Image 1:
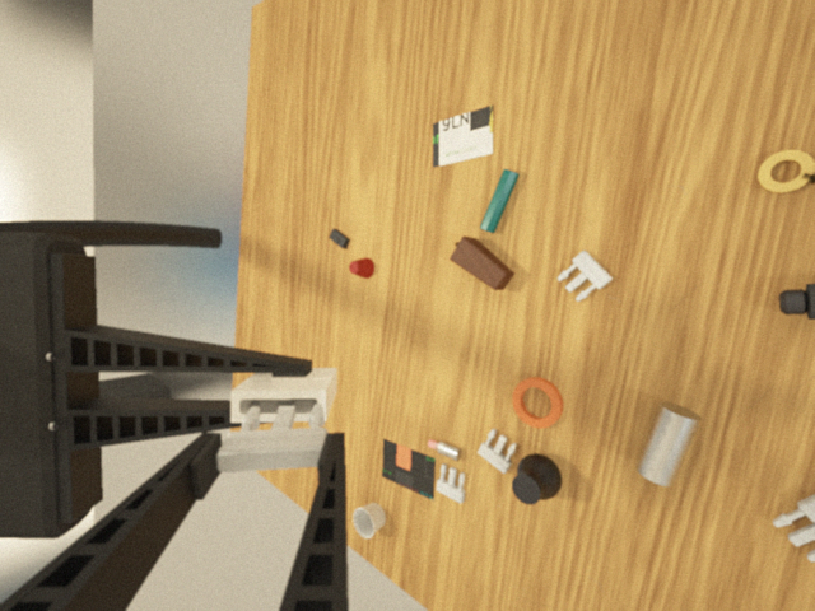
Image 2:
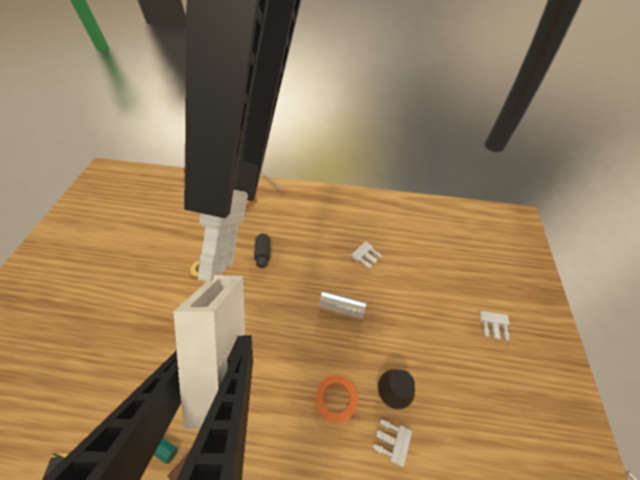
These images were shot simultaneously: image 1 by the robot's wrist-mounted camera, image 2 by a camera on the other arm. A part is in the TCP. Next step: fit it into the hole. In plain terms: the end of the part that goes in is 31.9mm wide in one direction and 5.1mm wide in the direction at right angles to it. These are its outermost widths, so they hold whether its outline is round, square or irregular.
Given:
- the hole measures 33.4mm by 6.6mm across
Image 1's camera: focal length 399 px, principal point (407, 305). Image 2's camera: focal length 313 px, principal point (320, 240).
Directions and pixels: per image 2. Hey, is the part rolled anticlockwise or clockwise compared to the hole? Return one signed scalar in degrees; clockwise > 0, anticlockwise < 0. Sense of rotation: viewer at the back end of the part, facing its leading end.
0
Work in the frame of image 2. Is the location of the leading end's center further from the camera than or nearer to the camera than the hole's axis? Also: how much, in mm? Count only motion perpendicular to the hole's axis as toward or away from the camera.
4.7 mm further
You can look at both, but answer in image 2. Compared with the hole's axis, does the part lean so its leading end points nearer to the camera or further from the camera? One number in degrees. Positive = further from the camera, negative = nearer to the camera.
0
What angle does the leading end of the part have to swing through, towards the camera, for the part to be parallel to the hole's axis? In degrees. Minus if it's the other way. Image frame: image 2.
0
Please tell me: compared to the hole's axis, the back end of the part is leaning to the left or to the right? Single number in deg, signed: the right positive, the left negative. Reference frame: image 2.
11
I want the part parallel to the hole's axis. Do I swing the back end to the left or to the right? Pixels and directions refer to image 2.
Left
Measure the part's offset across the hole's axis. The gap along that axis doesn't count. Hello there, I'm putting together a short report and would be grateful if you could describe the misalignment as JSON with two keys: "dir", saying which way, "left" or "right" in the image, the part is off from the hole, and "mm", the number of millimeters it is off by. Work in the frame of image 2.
{"dir": "right", "mm": 1.7}
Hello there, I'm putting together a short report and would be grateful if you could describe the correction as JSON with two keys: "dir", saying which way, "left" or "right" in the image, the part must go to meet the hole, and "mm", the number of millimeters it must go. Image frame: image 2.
{"dir": "left", "mm": 1.7}
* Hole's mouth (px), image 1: (279, 406)
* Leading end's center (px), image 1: (287, 410)
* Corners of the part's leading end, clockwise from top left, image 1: (251, 406), (322, 404), (322, 414), (252, 417)
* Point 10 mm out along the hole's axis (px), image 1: (273, 413)
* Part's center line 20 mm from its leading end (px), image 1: (279, 436)
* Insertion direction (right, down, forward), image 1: [-0.08, -0.06, 1.00]
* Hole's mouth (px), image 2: (213, 290)
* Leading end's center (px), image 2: (216, 271)
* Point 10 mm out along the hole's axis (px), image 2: (212, 267)
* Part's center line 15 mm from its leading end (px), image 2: (222, 237)
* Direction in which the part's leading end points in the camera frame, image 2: [-0.19, 0.97, 0.12]
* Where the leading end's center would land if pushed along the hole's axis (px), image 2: (217, 286)
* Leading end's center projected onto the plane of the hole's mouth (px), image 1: (290, 406)
